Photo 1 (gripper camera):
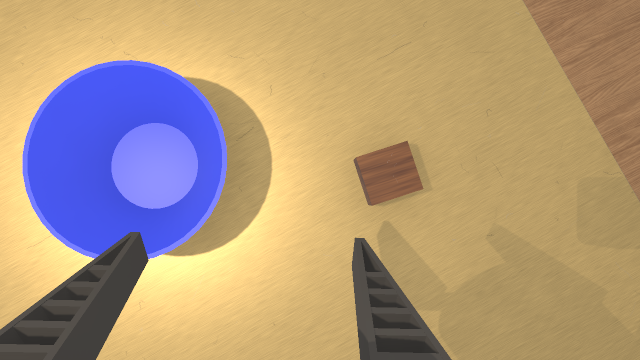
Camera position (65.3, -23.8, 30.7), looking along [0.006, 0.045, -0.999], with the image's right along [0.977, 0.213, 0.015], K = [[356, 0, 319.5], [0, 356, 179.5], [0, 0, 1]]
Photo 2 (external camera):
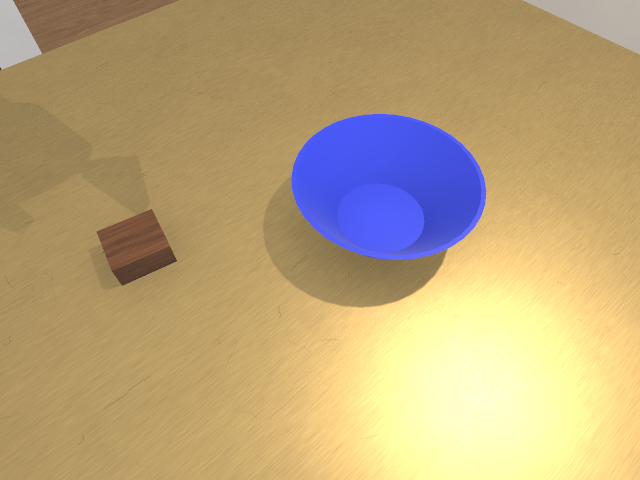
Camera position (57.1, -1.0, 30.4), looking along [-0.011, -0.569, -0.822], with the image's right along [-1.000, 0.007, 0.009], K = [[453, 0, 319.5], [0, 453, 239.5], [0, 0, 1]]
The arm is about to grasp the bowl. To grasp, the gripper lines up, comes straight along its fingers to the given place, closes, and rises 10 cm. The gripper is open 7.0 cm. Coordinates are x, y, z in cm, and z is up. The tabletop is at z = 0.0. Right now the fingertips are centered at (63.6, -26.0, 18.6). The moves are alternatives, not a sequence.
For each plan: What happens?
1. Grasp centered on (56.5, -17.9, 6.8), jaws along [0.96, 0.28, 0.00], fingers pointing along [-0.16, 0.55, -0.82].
The fingers miss it, and close on air.
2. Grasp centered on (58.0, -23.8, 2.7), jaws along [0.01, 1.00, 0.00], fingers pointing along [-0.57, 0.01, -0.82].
A finger catches its edge, and pushes it aside.
